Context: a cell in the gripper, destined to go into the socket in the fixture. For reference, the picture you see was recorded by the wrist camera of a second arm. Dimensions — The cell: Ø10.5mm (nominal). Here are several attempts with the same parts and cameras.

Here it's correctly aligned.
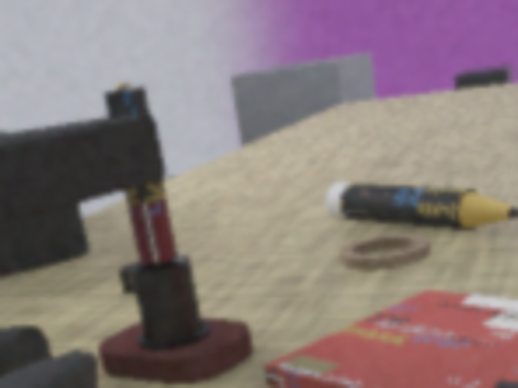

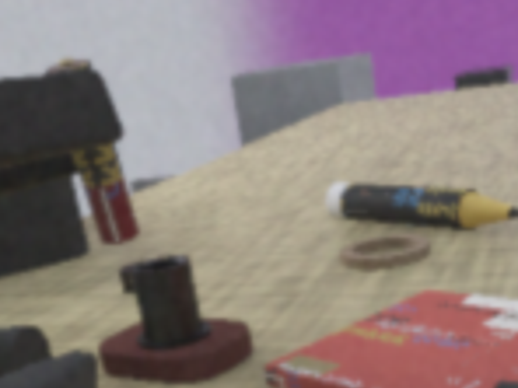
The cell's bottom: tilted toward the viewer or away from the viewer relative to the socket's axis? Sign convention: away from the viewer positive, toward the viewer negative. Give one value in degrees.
+11

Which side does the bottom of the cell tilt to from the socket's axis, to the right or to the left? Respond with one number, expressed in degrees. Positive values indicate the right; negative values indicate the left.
+4

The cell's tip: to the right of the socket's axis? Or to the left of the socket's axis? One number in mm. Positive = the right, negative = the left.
-8.4
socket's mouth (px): (159, 263)
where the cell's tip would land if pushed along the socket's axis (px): (128, 272)

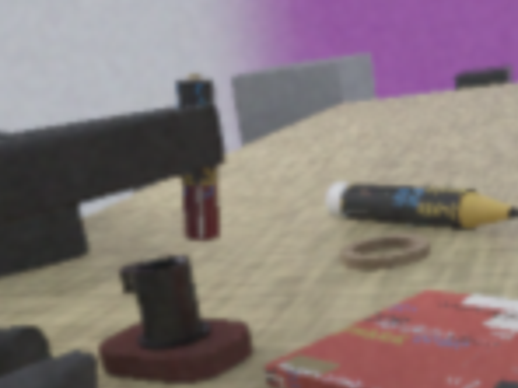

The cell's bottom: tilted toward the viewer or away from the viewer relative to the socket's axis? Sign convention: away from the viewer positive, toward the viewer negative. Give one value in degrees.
+2

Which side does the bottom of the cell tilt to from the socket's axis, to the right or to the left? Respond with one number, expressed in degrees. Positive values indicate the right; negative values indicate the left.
-7

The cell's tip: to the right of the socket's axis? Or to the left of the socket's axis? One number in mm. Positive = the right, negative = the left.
+12.9
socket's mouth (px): (159, 263)
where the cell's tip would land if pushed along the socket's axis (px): (203, 241)

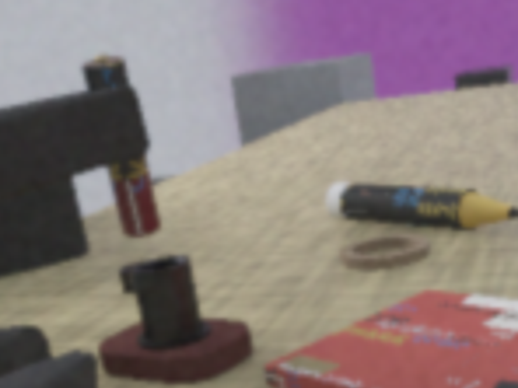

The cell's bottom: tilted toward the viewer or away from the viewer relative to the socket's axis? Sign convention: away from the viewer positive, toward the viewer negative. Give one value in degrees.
+11

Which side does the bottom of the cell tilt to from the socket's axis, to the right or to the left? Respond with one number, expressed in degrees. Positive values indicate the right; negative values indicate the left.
+1

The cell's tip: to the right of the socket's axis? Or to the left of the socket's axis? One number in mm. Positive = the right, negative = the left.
-2.6
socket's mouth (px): (159, 263)
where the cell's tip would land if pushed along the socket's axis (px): (149, 262)
